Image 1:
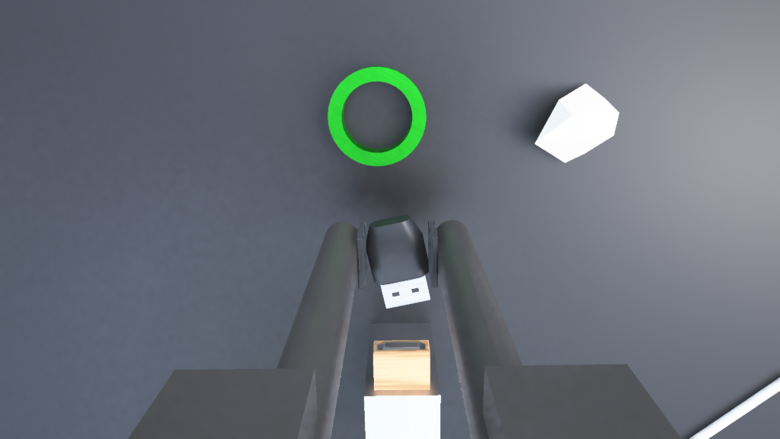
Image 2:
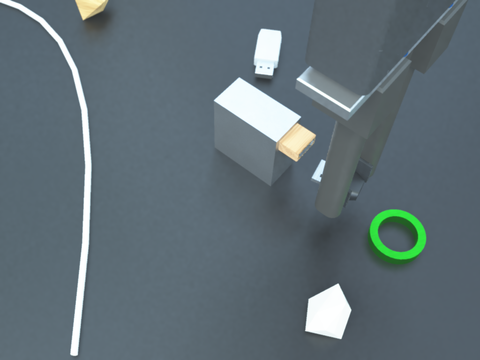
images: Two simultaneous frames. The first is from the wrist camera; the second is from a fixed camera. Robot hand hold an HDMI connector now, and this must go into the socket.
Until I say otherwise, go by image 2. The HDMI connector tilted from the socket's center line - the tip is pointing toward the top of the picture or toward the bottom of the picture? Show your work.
Tip at (315, 170)
20 mm back along its center line: (348, 185)
If it were straight, that would be at (345, 190)
The difference has a component of 5.9 px toward the top of the picture
At about 1.81 px/mm, that's 5.9 / 1.81 = 3.3 mm
Its rear end leans asin(3.3 / 20) = 9° that way, so its tip points toward the bottom of the picture
Answer: down
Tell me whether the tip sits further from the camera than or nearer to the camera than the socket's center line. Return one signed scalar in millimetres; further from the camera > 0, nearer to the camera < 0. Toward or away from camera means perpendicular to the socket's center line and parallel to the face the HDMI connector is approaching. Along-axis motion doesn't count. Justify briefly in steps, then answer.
Image 2: tip at (315, 170), socket at (306, 148)
Image 1: tip at (408, 301), socket at (401, 345)
Let g be the gap along the axis, d the offset away from image 2's camera, and s the offset downward in image 2
s ≈ 7.4 mm
In image 2 it looks 11.3 mm out along the axis: 0.97 g + 0.26 d = 11.3
In image 1 it looks 2.4 mm across the axis (right is positive): -0.54 d + 0.84 s = 2.4
Solving: g = 9.8 mm, d = 7.1 mm
Answer: 7.1
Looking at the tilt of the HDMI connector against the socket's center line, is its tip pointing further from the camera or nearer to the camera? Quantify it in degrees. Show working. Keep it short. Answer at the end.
If it were straight, the HDMI connector would be seen about 77° from end-on
It's seen about 84° from end-on
Its rear end leans 84 - 77 = 7° further from the camera, so its tip points nearer to the camera
Answer: nearer, 7°
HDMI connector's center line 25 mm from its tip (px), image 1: (390, 227)
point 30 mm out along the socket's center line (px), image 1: (399, 252)
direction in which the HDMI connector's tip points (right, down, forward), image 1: [0.22, 0.94, 0.27]
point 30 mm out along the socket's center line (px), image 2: (351, 177)
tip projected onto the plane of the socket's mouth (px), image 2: (301, 161)
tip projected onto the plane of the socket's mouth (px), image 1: (408, 329)
